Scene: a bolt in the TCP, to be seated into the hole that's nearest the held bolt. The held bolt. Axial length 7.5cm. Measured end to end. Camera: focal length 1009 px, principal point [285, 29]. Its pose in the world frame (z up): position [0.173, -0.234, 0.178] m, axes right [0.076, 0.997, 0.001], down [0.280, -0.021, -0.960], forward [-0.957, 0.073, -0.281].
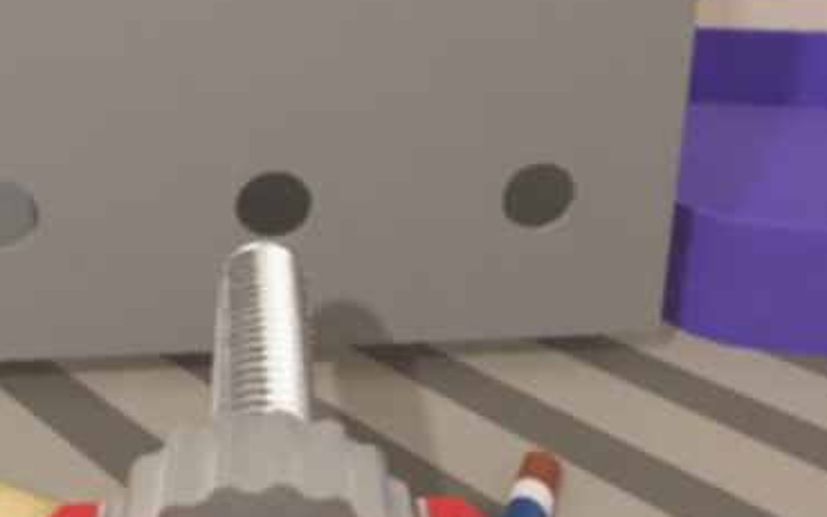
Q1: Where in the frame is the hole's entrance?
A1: [274, 207]
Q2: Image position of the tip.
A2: [264, 278]
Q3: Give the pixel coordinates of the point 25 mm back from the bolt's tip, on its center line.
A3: [263, 360]
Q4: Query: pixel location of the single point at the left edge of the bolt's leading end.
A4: [224, 282]
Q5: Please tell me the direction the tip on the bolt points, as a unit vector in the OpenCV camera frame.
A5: [-0.02, -0.28, 0.96]
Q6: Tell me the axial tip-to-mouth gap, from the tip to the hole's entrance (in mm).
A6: 29.4
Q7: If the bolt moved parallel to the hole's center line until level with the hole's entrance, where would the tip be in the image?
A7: [256, 206]
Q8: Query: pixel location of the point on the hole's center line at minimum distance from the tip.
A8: [284, 279]
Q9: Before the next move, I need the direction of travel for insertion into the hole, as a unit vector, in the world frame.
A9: [-1.00, 0.00, 0.00]
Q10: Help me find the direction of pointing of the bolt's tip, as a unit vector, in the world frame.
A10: [-1.00, 0.06, 0.00]
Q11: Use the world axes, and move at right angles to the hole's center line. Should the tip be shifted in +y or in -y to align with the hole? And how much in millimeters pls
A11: 3.8 mm +y
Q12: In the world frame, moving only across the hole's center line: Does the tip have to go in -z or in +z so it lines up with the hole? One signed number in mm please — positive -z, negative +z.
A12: 0.2
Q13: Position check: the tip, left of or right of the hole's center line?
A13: left
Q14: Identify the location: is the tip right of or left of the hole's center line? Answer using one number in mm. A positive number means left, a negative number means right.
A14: 3.8
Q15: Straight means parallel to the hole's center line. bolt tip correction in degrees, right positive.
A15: -3
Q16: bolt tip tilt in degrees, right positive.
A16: 3
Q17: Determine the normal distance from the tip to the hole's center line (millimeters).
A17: 3.8
